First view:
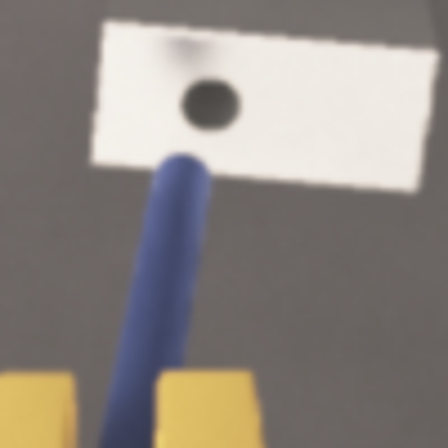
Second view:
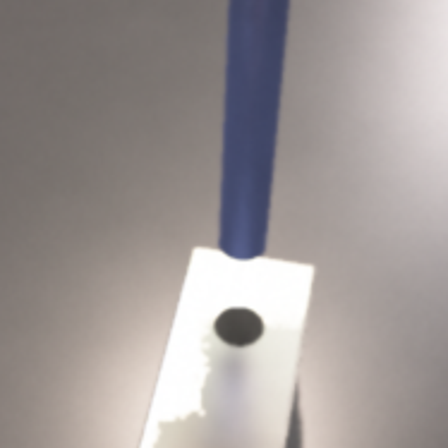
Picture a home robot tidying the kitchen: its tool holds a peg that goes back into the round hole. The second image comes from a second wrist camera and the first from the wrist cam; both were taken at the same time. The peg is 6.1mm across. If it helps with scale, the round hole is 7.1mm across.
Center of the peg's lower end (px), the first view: [183, 177]
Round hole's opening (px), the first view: [211, 105]
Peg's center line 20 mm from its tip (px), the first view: [161, 298]
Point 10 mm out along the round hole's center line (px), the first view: [210, 155]
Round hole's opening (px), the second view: [239, 325]
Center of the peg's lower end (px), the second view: [242, 244]
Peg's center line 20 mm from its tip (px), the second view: [251, 115]
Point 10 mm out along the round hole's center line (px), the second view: [242, 280]
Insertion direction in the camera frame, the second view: [-0.01, 0.56, 0.83]
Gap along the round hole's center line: 13.5 mm
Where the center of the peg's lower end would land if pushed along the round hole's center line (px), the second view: [238, 308]
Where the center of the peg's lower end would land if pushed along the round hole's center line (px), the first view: [185, 108]
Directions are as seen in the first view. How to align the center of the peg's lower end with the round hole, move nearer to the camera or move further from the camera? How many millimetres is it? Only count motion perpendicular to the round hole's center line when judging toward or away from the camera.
0.4 mm nearer
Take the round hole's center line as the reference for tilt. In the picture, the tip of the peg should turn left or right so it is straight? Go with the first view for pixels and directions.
left
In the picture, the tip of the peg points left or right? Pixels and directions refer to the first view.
right
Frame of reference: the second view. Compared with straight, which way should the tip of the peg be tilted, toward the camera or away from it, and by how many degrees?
Away from the camera, 5°
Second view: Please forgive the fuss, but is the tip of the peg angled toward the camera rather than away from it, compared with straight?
Yes
